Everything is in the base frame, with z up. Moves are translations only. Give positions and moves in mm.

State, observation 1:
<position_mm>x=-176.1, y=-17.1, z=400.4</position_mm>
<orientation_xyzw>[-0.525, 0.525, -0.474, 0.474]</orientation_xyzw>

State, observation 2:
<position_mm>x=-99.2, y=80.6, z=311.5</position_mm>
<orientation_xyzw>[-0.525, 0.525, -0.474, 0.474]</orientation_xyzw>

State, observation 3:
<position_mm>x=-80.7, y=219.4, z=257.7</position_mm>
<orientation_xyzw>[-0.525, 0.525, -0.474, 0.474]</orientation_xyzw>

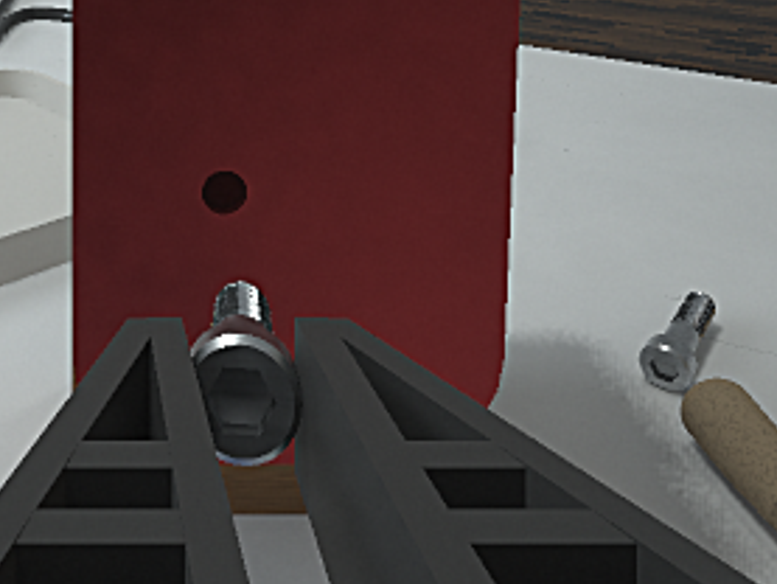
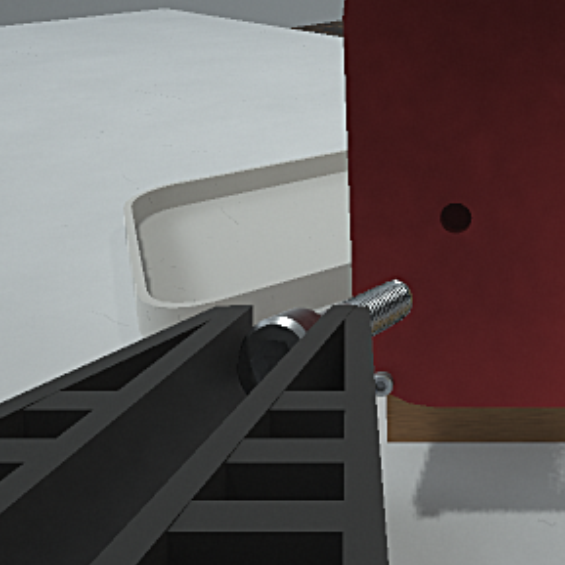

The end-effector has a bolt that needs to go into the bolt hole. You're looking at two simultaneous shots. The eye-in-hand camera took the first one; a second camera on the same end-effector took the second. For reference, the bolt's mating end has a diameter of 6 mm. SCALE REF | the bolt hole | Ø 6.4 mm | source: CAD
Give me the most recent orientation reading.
[-0.525, 0.525, -0.474, 0.474]
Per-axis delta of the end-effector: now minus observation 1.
x=95.4, y=236.5, z=-142.7
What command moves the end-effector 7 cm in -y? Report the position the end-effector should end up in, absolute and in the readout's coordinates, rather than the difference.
x=-80.7, y=149.4, z=257.7
